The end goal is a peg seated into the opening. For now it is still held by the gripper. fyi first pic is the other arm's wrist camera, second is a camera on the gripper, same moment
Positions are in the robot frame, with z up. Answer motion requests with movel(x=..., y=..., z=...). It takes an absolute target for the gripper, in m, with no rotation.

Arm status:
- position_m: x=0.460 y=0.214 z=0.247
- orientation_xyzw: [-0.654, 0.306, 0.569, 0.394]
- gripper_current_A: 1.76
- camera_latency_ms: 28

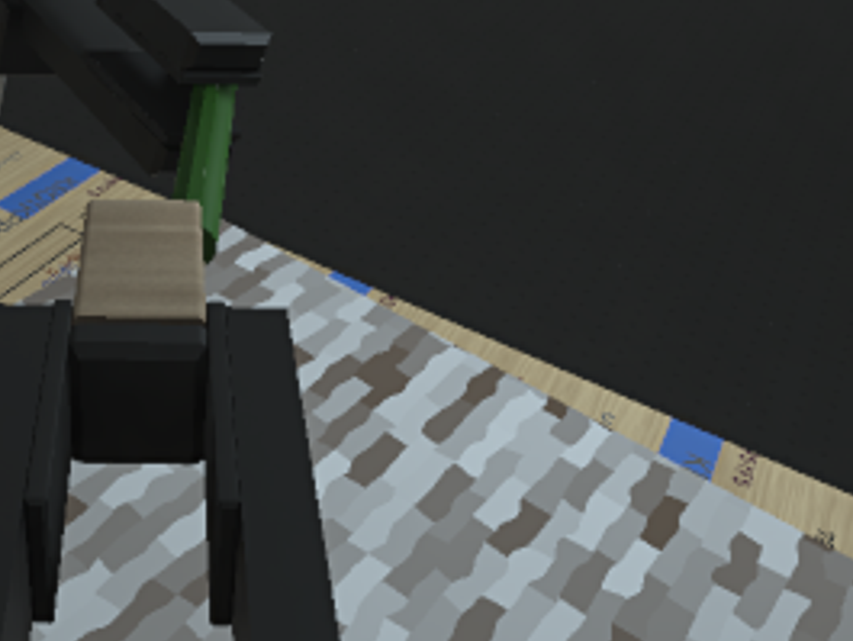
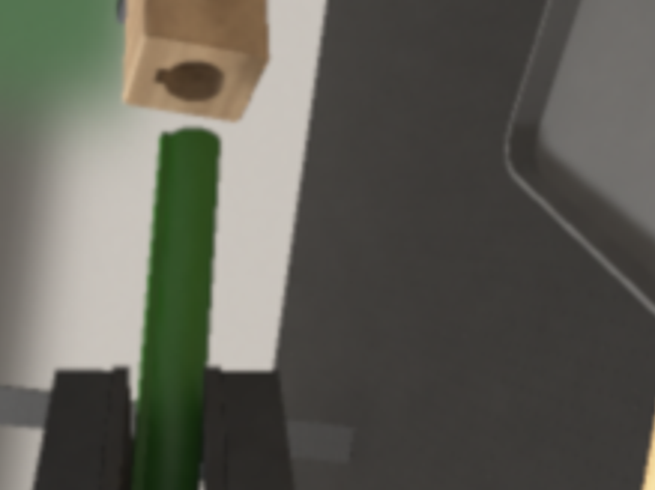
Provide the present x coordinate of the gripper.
0.460 m
